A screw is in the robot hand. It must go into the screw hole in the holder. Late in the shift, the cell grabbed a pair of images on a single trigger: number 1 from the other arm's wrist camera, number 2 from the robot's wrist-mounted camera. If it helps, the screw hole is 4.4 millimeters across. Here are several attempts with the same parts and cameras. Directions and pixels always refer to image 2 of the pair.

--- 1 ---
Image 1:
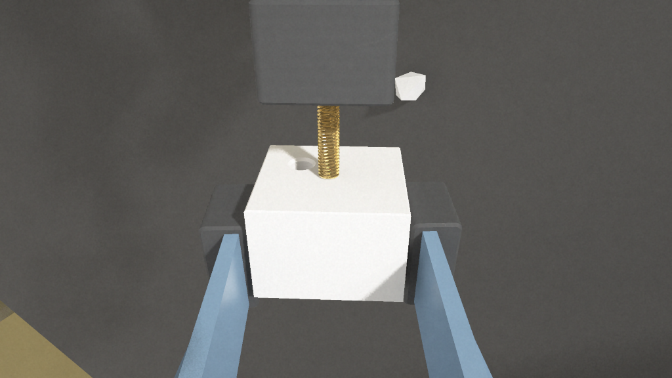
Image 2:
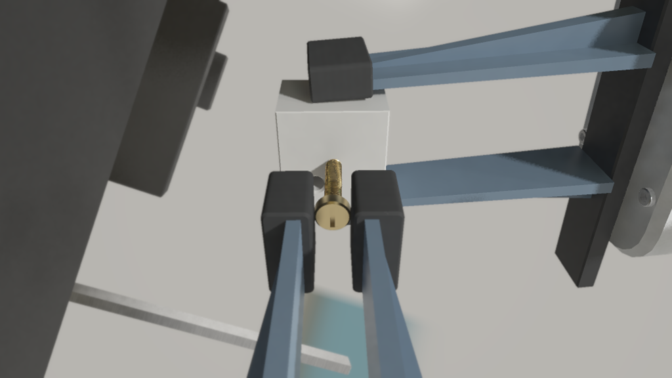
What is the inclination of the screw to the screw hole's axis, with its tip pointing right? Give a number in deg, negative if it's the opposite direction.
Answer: 1

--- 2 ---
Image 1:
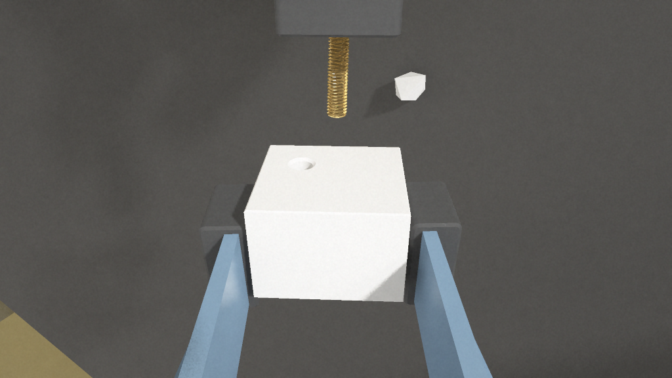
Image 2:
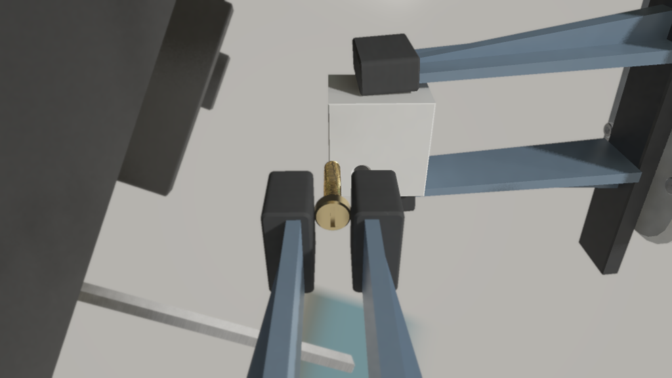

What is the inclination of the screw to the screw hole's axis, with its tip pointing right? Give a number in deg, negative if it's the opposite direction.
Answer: 0

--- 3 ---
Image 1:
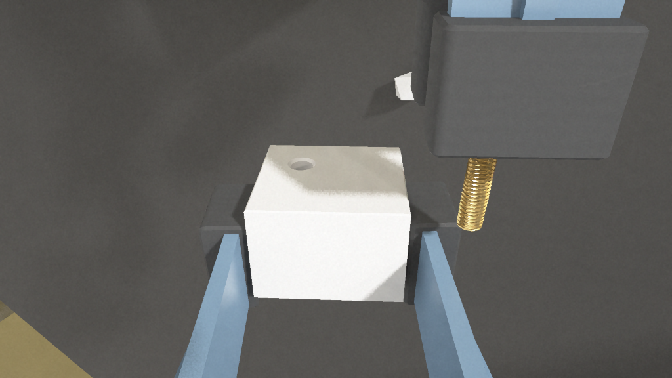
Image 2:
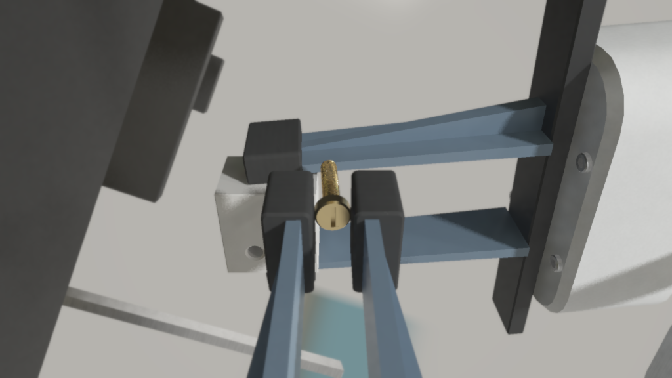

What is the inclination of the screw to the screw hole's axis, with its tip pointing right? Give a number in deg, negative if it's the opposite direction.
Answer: -3

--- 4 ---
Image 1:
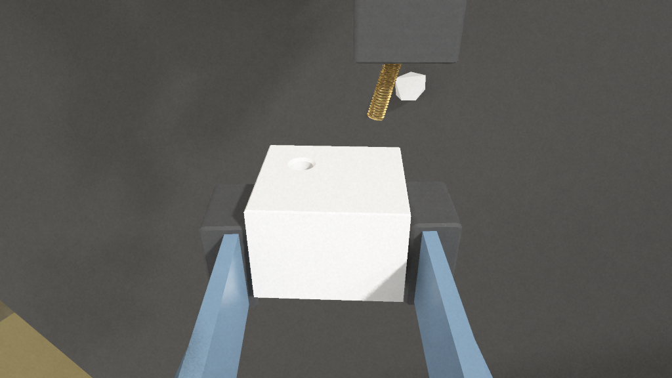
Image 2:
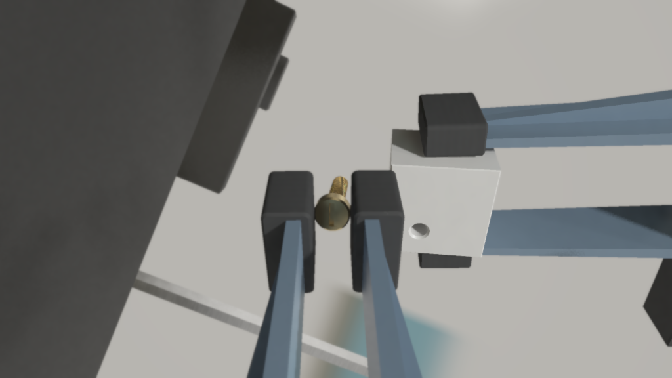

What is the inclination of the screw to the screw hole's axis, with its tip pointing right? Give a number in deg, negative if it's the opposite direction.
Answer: -1

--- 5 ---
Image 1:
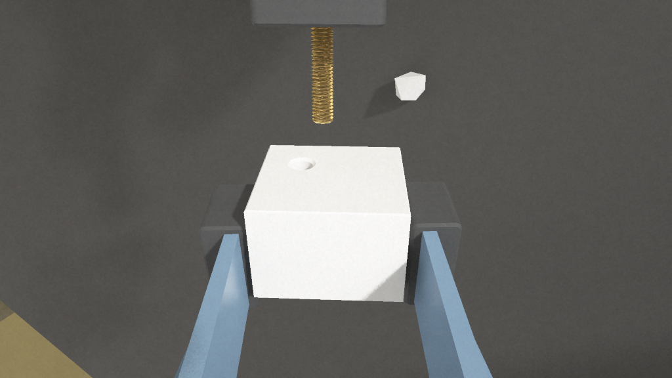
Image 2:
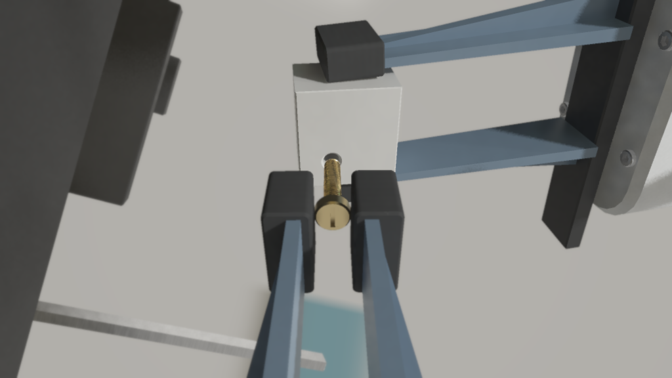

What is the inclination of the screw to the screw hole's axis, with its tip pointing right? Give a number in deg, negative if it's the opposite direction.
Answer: 6

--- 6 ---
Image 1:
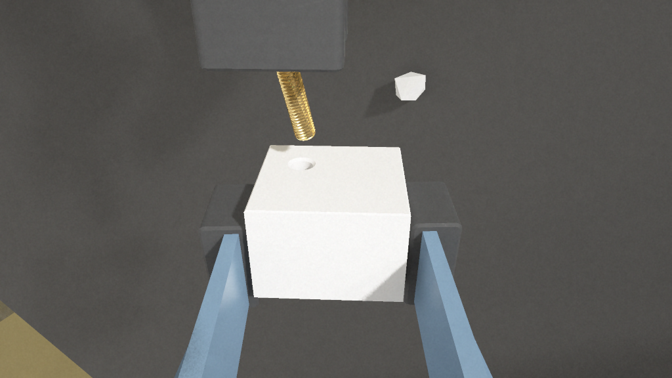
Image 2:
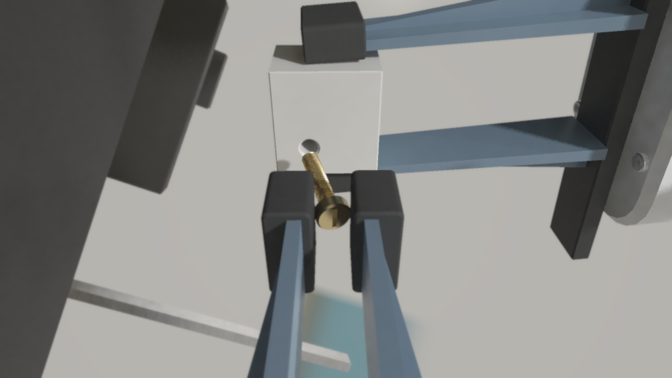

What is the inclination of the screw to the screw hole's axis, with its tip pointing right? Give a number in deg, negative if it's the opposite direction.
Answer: -17
